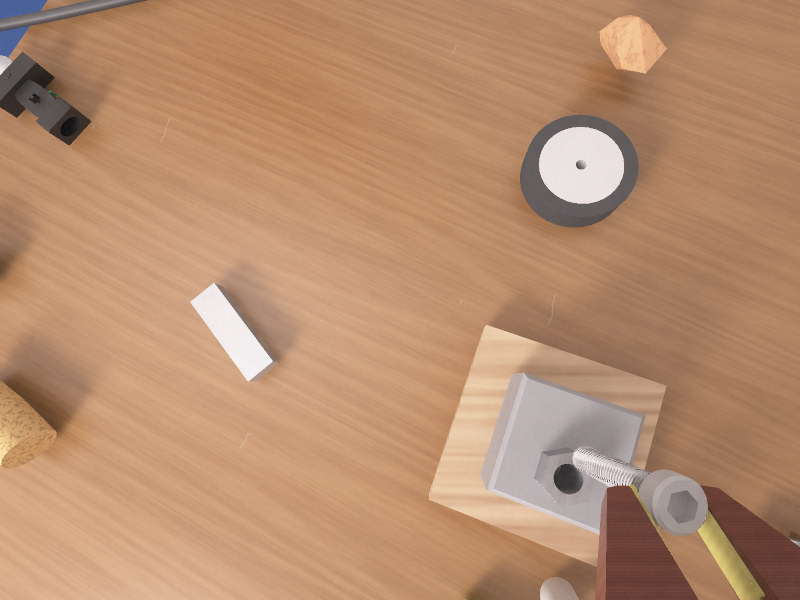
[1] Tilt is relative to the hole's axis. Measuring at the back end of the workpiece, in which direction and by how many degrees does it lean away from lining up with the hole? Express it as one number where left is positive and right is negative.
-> -9°
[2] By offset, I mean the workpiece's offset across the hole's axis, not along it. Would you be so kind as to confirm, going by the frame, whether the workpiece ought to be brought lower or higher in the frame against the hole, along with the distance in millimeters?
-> Lower, 7.4 mm
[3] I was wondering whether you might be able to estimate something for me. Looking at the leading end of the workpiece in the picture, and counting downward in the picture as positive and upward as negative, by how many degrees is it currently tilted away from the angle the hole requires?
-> -4°
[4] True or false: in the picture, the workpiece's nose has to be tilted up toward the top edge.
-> False
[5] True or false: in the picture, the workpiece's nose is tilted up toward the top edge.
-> True
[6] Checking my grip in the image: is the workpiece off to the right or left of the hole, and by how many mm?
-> Right, 3.6 mm
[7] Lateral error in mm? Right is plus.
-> 3.6 mm
